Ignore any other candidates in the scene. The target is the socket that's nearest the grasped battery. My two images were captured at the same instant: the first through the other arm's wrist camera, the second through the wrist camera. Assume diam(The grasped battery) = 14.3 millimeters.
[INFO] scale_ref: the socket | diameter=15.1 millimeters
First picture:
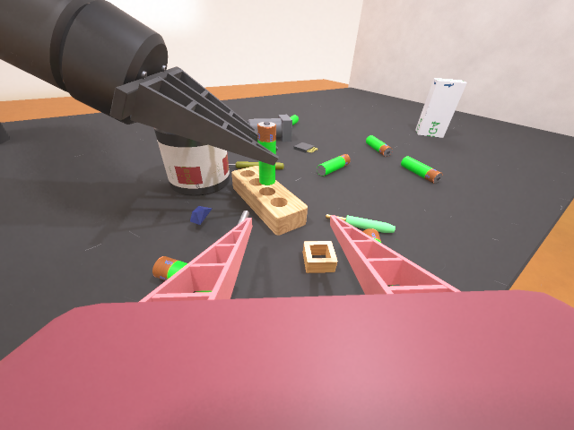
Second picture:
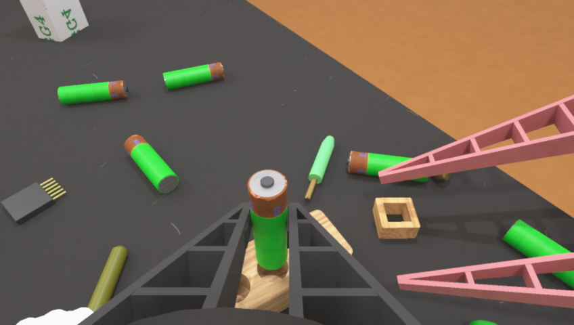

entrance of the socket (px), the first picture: (267, 191)
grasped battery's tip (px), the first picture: (267, 181)
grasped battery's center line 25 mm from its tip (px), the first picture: (267, 155)
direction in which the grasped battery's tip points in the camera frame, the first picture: [-0.04, 0.80, 0.60]
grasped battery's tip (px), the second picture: (271, 256)
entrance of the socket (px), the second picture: (272, 267)
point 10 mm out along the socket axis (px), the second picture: (271, 256)
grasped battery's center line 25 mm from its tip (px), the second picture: (269, 224)
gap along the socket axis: 10.1 mm
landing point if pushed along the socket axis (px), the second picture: (272, 267)
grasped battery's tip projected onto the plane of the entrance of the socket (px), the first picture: (267, 191)
